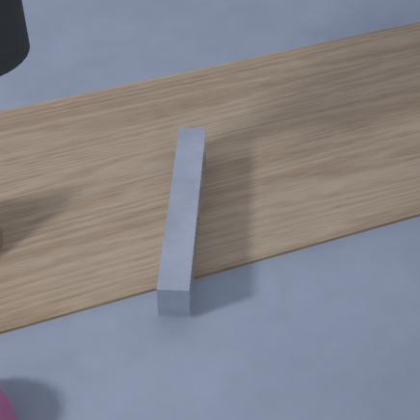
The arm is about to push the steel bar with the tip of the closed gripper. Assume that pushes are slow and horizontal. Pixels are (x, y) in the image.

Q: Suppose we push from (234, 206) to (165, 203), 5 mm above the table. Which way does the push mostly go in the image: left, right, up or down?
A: left

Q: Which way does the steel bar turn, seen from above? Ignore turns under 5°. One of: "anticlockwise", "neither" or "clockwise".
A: anticlockwise
